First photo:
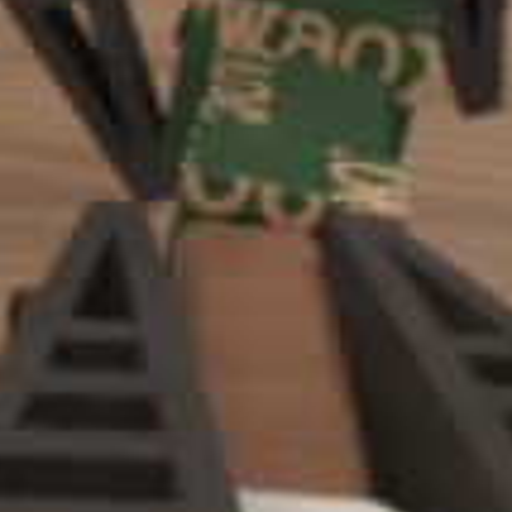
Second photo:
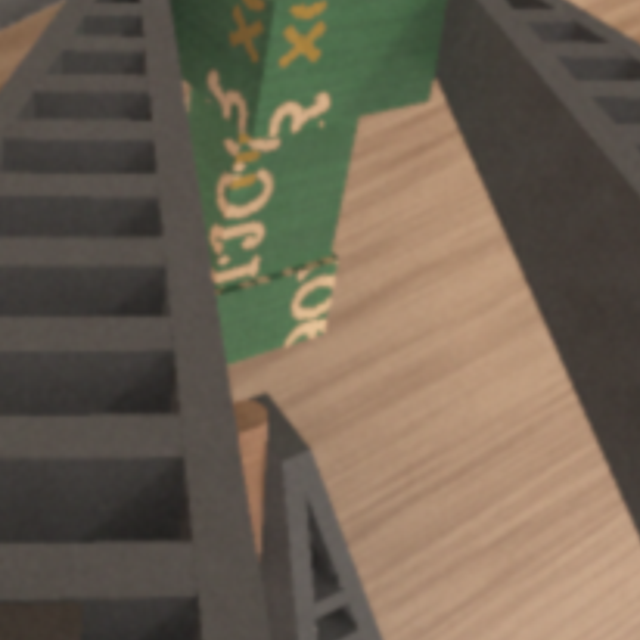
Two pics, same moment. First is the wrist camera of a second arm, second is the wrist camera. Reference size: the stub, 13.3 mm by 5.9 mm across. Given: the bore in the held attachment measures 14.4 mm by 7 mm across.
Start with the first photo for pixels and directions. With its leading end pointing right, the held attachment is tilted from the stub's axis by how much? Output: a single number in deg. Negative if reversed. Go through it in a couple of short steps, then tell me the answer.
Leading end at [280, 258]
50 mm back along its center line: [292, 74]
If it were straight, that would be at [252, 92]
The difference has a component of 42.0 px right
At about 8.41 px/mm, that's 42.0 / 8.41 = 5.0 mm
Its back end leans asin(5.0 / 50) = 6° that way, so its leading end points left
=> -6
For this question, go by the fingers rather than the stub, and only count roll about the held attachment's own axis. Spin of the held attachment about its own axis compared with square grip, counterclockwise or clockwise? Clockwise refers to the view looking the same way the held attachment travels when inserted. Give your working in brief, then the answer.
Across its leading end, its midline runs from [170, 233] to [390, 282]
Square in the fingers, that would run from [172, 282] to [390, 232]
So it's rolled about 28° counterclockwise
=> counterclockwise
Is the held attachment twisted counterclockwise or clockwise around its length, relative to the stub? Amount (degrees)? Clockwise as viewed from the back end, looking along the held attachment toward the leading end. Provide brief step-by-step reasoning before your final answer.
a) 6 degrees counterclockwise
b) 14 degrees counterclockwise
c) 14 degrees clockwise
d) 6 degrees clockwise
Across its leading end, its midline runs from [170, 233] to [390, 282]
Matched to the stub, that would run from [168, 244] to [392, 271]
So it's rolled about 6° counterclockwise
=> a
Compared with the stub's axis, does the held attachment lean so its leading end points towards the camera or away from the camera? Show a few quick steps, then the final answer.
Leading end at [280, 258]
50 mm back along its center line: [292, 74]
If it were straight, that would be at [252, 92]
The difference has a component of 12.1 px towards the camera
At about 7.93 px/mm, that's 12.1 / 7.93 = 1.5 mm
Its back end leans asin(1.5 / 50) = 2° that way, so its leading end points away from the camera
=> away
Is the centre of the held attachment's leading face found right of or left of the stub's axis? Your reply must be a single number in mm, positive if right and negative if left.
3.0
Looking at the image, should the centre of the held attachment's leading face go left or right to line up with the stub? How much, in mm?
left, 3.0 mm
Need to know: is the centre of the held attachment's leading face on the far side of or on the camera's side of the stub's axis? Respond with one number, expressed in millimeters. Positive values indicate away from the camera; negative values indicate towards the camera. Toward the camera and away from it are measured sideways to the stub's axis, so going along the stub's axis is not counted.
5.8
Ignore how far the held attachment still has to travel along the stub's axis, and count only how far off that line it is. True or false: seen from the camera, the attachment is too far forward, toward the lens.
False
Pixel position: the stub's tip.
[246, 256]
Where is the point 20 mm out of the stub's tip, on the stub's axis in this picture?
[236, 175]
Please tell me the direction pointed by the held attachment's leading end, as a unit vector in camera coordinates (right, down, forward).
[-0.13, 0.41, -0.90]
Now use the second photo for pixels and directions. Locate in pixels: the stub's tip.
[223, 422]
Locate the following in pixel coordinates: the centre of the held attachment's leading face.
[237, 323]
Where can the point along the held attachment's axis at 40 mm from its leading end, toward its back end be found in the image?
[280, 72]
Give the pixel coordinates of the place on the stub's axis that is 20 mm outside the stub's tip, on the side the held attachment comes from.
[228, 303]
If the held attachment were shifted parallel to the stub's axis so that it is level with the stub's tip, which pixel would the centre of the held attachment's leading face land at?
[234, 391]
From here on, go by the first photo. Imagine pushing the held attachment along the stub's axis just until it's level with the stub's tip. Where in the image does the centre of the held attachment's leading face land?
[288, 310]
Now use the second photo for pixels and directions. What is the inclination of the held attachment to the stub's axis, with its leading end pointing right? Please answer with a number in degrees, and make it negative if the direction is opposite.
-6
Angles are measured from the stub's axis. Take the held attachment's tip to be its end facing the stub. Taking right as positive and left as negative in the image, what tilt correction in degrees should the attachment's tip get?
6°
